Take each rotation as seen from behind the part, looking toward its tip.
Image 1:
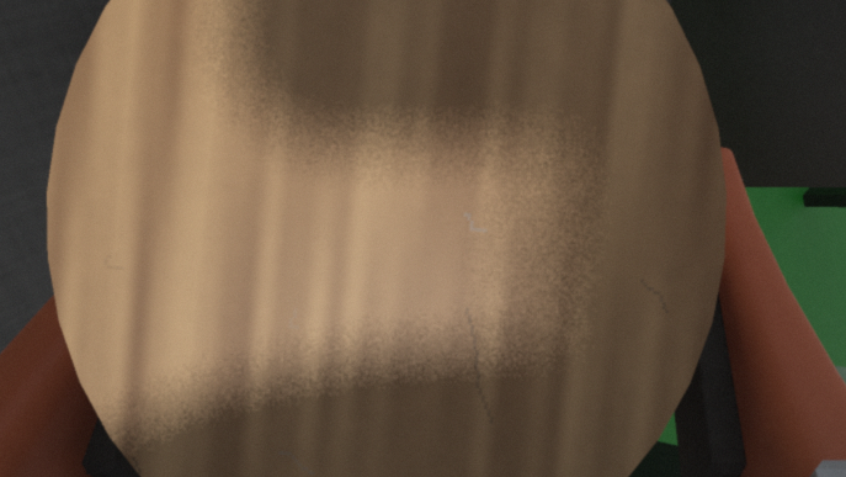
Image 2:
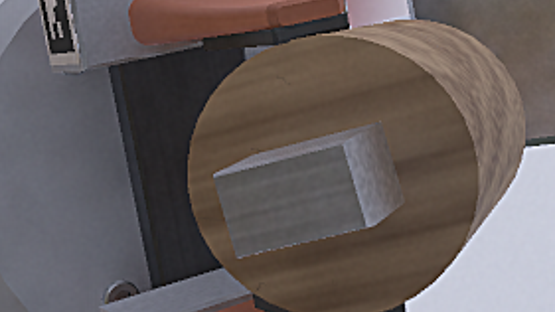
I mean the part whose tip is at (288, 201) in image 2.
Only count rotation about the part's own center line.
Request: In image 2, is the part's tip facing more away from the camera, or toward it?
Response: Toward

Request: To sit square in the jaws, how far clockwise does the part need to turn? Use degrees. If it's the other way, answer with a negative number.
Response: -6
